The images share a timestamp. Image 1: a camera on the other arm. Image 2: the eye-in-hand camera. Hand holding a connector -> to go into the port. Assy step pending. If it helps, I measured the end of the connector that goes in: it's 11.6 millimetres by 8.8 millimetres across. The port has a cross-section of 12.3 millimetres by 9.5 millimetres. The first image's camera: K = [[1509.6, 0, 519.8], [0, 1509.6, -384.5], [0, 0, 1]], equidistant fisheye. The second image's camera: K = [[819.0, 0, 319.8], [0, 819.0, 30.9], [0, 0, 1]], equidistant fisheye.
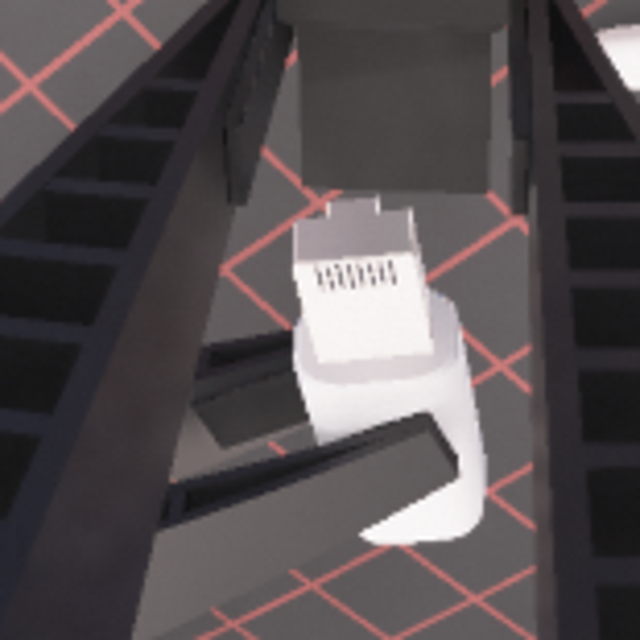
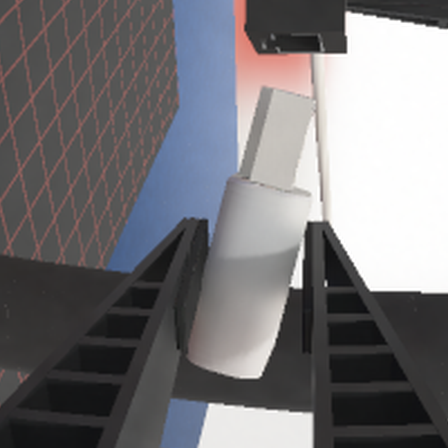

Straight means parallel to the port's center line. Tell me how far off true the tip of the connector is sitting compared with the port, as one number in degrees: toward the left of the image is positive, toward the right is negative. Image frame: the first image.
7.9°
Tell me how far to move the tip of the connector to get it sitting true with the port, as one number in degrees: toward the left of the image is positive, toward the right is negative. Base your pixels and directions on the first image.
-7.9°
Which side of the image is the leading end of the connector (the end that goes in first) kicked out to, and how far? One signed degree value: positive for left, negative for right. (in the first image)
7.9°
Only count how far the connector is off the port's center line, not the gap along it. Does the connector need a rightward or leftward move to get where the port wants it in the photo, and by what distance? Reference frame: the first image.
Rightward, 4.7 mm
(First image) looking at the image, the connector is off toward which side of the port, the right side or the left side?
the left side
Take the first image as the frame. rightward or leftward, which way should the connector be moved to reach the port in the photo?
rightward
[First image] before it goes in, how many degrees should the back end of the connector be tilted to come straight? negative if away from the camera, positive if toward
+14.1°
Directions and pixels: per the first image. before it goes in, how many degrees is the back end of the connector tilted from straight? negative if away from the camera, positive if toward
-14.1°
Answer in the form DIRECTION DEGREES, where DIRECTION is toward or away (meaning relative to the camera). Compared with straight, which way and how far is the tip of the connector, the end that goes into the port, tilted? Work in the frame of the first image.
toward 14.1
